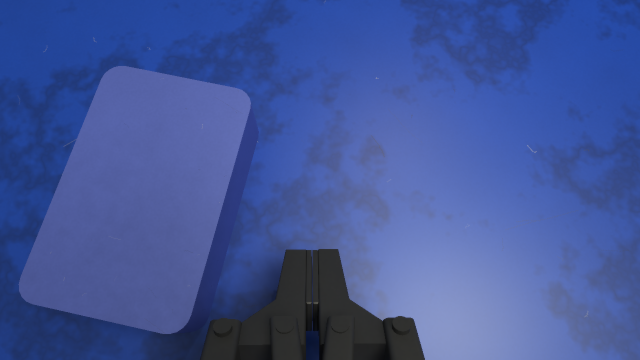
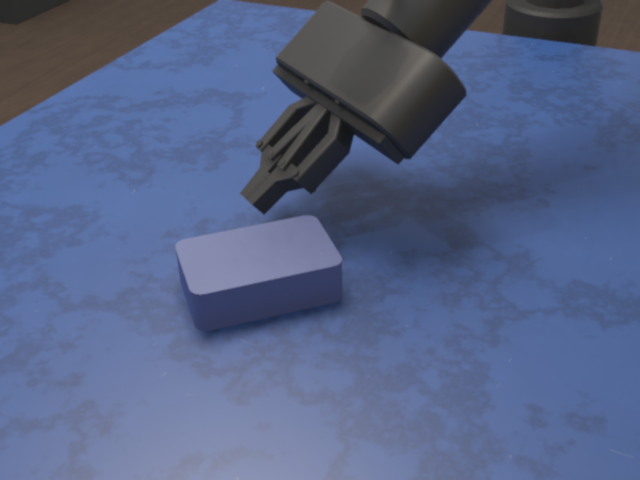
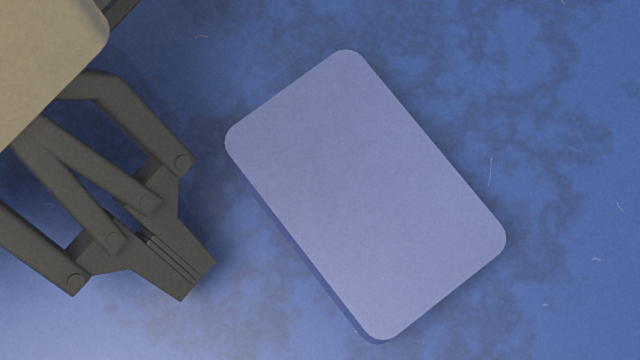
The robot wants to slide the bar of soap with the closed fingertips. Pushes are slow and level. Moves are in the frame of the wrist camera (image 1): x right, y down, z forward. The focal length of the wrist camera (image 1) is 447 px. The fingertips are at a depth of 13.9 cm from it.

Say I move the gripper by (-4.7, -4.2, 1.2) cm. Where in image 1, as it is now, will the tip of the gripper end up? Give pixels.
(174, 132)

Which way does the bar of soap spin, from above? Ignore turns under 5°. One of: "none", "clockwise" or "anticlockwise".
anticlockwise

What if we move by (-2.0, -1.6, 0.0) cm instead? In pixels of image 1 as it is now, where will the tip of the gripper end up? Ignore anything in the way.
(246, 210)

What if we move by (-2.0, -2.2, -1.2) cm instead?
(239, 194)
